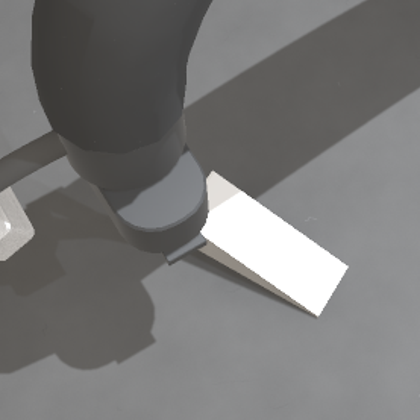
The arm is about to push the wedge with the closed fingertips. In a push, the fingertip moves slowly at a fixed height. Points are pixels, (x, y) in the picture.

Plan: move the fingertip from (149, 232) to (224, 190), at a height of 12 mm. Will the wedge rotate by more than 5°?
Yes.
